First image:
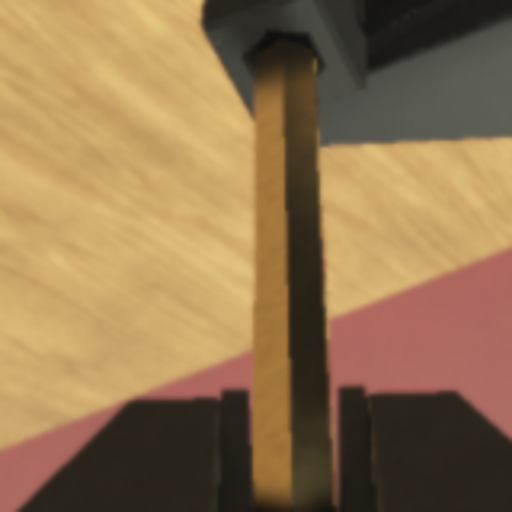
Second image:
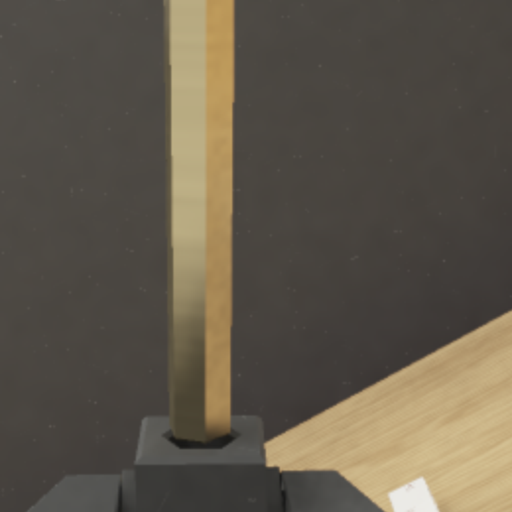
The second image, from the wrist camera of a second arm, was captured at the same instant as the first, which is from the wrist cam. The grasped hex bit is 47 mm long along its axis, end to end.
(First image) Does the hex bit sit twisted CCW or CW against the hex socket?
It sits twisted 18° CW.
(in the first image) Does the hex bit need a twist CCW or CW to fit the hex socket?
It needs an 18° twist CCW.
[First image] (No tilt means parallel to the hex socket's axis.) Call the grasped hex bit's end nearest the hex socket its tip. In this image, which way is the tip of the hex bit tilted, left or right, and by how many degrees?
Left, 2 degrees
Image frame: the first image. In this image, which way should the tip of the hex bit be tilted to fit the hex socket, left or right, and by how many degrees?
Right, 2 degrees
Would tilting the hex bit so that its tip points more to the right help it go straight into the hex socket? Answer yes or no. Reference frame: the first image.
yes
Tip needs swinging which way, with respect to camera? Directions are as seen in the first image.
Toward the camera.
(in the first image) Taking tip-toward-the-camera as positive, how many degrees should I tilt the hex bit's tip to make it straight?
2 degrees
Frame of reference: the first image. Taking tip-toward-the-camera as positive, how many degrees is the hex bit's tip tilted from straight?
-2 degrees
